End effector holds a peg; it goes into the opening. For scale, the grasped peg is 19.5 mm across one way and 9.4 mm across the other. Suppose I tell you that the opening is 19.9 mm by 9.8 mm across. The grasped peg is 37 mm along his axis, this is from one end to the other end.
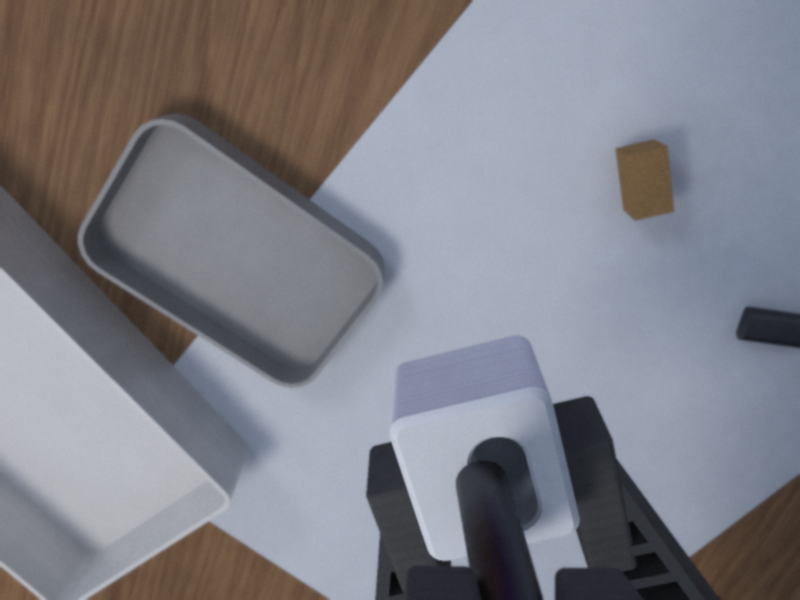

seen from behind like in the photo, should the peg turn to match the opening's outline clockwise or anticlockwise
anticlockwise

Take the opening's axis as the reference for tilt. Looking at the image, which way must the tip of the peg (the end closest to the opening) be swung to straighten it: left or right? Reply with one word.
right

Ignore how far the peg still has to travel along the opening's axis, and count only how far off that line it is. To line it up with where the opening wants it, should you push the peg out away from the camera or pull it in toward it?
Pull in

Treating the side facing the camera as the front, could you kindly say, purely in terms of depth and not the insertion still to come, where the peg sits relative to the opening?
Behind it

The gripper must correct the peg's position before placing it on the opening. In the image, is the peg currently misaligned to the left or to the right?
To the left

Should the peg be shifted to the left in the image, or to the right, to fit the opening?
It should be shifted to the right.

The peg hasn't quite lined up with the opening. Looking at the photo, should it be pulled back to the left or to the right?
It should be pulled back to the right.
